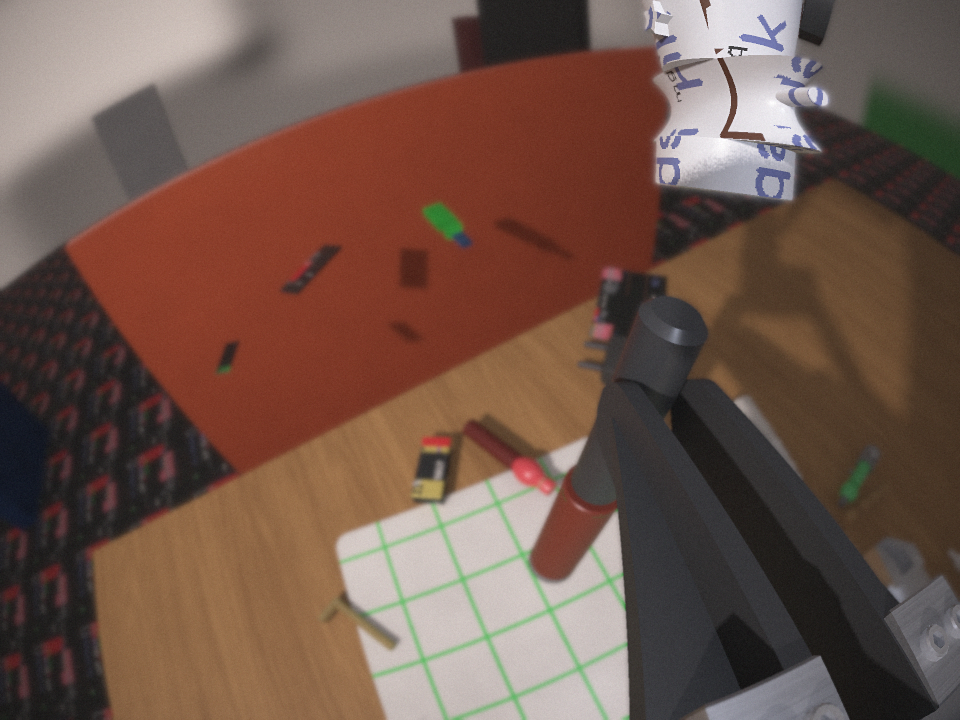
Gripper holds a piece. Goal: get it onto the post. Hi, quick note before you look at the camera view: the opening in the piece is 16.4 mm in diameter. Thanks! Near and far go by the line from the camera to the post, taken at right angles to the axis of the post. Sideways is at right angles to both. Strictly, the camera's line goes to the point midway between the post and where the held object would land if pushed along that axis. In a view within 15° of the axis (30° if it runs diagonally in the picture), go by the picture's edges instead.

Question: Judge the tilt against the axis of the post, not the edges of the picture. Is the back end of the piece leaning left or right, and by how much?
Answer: Left, 16°
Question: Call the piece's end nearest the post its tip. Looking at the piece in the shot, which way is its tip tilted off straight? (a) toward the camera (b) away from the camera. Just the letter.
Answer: a
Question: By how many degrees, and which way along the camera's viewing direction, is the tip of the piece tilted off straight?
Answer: 13° toward the camera
